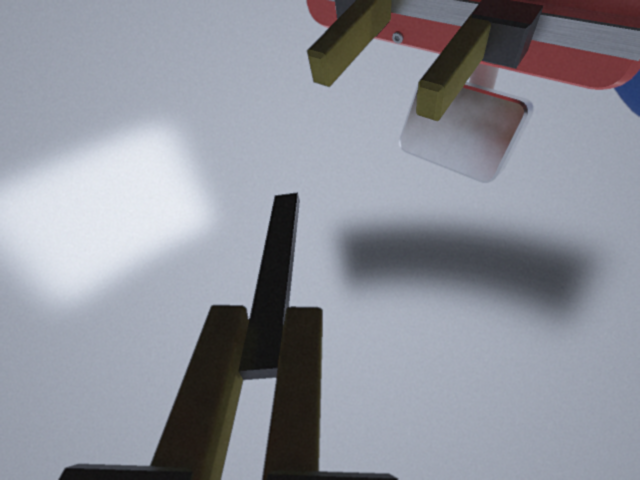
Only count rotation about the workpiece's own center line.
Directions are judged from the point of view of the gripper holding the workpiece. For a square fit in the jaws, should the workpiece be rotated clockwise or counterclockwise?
Clockwise

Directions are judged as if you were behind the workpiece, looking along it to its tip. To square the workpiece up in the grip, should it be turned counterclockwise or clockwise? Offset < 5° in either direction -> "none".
Clockwise
